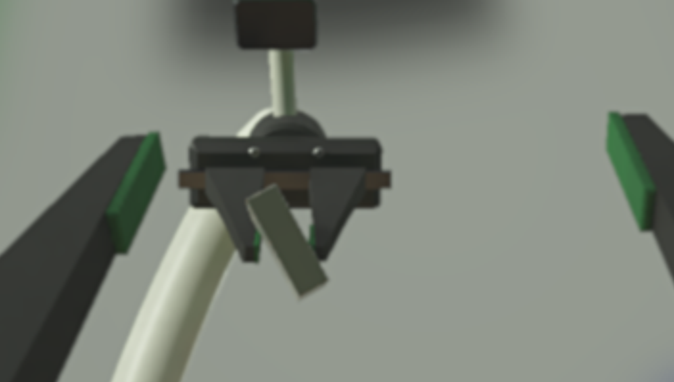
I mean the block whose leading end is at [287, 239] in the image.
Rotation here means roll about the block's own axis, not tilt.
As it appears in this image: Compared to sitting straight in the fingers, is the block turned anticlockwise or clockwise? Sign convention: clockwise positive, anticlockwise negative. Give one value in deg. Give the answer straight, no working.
-29
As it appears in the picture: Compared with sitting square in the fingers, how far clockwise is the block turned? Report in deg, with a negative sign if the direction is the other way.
-29
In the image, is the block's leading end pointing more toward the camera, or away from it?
toward
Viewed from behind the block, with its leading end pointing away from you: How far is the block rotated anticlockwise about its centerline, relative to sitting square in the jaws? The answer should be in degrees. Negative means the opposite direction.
-29
